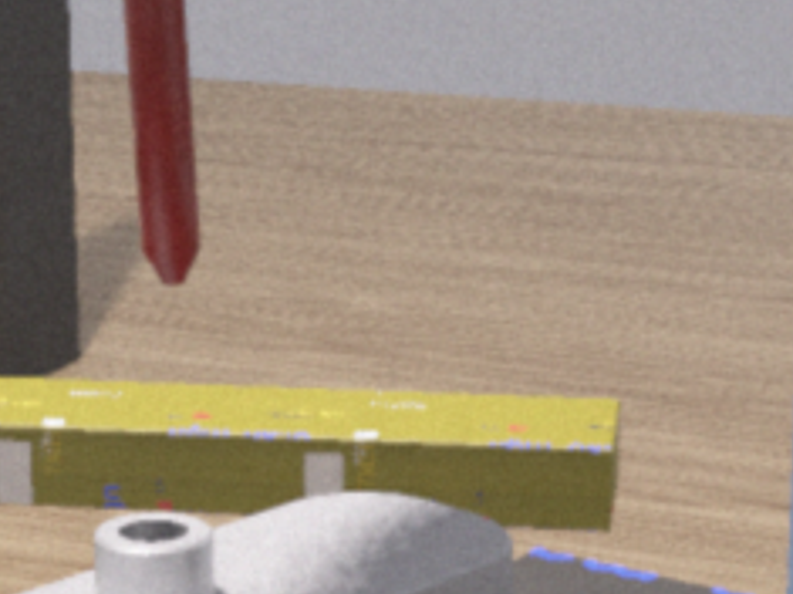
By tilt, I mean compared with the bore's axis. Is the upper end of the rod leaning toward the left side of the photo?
Yes
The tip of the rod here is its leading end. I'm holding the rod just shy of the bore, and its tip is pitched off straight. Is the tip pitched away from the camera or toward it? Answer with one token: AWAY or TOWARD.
AWAY
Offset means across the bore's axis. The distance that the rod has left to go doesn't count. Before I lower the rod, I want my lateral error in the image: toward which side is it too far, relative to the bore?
The right.
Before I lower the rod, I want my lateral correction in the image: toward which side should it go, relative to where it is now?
The left.
